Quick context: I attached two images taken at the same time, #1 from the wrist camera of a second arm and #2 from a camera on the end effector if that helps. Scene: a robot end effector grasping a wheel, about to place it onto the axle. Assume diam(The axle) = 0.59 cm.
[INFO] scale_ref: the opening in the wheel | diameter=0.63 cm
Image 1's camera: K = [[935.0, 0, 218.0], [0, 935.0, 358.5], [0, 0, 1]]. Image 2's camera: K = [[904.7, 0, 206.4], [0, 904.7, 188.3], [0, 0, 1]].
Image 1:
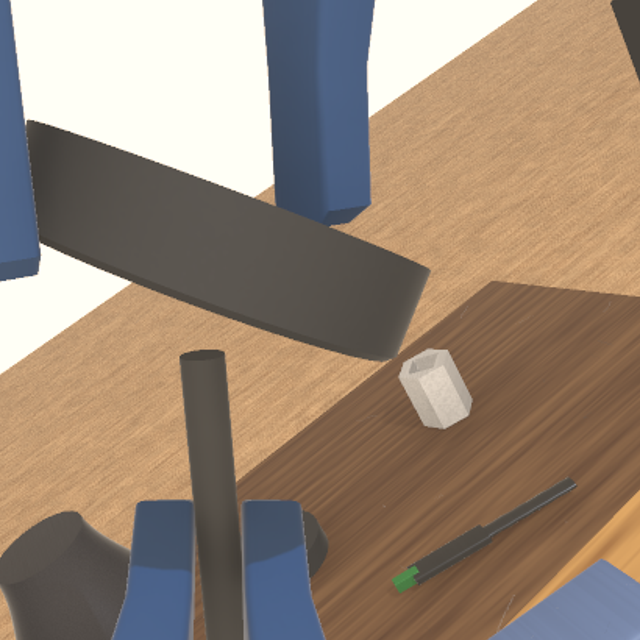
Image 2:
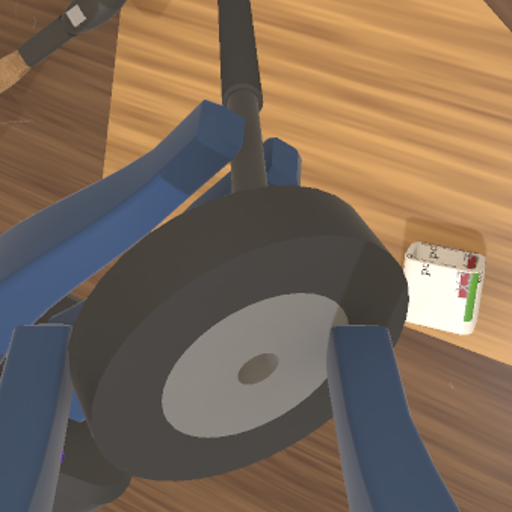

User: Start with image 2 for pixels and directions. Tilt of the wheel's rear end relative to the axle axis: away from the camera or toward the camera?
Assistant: Away

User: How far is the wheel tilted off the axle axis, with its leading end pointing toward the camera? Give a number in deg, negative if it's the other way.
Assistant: +12

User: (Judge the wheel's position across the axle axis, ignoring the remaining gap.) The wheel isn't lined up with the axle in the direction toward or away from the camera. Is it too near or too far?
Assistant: Too far

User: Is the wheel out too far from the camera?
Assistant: Yes

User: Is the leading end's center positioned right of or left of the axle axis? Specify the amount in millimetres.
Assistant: Left, 5 mm

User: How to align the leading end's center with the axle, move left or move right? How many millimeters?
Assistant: Right, 5 mm
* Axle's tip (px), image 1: [202, 355]
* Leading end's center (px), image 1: [197, 287]
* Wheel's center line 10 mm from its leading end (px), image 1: [227, 205]
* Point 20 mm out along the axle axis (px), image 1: [188, 196]
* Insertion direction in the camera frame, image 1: [0.08, 0.97, 0.24]
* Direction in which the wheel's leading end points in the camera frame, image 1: [-0.35, 0.93, 0.14]
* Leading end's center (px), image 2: [225, 312]
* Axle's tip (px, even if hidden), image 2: [253, 232]
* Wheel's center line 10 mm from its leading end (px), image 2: [255, 363]
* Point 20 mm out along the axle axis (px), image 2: [260, 316]
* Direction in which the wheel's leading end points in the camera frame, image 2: [-0.40, -0.61, 0.68]
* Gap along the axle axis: 10 mm
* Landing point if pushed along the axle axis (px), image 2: [223, 271]
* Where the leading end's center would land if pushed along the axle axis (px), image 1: [205, 371]
